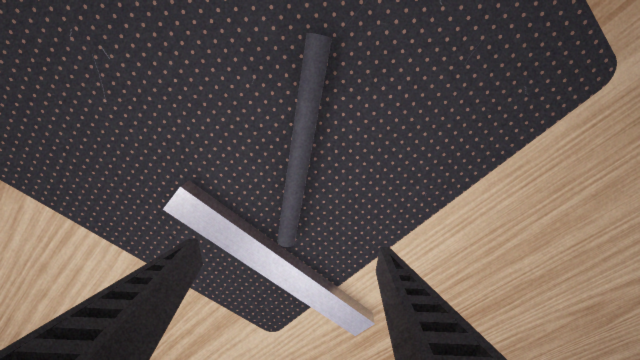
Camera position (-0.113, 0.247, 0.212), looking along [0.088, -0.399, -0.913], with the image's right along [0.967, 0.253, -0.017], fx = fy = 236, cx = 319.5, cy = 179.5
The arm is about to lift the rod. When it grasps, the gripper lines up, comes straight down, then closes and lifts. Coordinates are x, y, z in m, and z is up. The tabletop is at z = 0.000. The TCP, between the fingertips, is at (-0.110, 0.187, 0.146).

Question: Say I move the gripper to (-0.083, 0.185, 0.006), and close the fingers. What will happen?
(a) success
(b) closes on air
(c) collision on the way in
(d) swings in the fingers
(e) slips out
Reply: c

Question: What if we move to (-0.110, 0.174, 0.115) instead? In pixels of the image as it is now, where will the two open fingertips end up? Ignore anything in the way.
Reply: (229, 228) and (355, 233)

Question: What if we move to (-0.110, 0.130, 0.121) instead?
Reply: (217, 299) and (331, 303)

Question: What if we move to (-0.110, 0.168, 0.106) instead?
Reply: (235, 229) and (351, 234)

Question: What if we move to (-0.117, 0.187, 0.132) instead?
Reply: (200, 224) and (354, 230)

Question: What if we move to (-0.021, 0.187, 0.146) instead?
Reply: (433, 300) and (595, 307)

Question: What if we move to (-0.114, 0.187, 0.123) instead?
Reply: (217, 214) and (359, 220)

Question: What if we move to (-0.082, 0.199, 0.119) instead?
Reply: (293, 205) and (432, 210)

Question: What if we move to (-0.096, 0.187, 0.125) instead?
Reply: (255, 225) and (397, 231)
